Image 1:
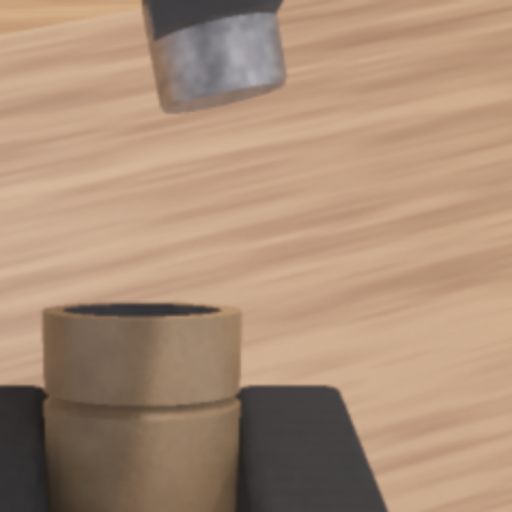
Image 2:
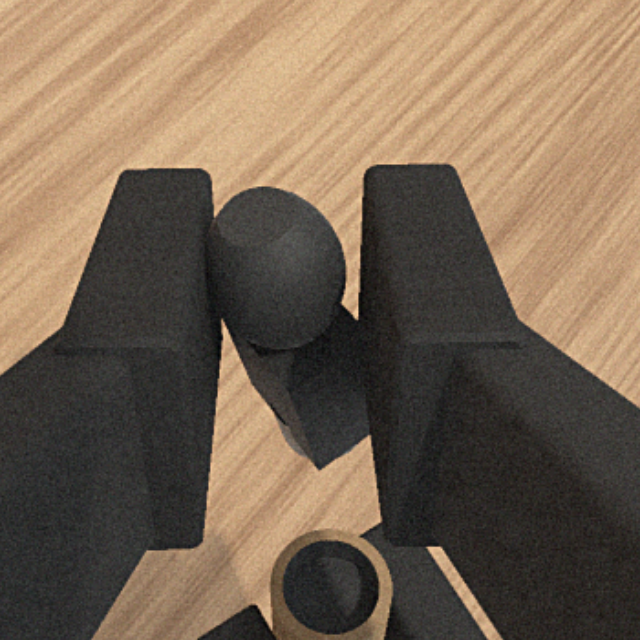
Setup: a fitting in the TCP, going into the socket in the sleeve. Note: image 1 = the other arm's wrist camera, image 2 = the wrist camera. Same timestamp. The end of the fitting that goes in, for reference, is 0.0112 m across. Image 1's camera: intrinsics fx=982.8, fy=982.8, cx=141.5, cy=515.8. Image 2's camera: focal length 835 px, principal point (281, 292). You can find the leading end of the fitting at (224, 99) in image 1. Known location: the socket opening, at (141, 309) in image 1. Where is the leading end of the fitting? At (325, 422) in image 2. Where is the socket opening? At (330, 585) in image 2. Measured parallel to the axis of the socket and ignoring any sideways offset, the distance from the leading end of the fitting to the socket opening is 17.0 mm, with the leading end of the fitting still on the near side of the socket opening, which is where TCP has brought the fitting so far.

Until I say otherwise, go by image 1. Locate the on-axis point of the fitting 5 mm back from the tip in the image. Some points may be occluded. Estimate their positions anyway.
(213, 37)

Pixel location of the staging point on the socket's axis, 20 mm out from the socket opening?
(141, 35)

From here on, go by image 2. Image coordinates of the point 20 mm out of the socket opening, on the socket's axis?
(335, 512)

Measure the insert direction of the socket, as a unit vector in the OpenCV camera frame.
[0.02, 0.68, 0.74]

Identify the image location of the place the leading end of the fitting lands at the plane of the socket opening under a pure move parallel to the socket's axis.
(322, 488)

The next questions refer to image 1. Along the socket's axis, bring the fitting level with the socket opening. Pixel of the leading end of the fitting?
(219, 298)

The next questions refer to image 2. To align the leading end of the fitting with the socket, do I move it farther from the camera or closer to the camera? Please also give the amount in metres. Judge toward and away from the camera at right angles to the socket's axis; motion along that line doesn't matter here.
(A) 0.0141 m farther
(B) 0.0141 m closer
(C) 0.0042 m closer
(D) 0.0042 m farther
B

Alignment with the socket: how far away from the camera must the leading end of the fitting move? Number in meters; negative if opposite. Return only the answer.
-0.0141

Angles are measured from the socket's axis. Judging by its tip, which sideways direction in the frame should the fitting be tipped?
Left

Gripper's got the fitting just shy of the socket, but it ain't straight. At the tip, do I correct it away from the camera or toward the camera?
Toward

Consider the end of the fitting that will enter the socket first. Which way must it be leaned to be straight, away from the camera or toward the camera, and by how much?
Toward the camera, 6.8°

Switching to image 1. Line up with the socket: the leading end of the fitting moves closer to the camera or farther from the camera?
Closer

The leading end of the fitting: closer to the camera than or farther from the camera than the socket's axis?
Farther
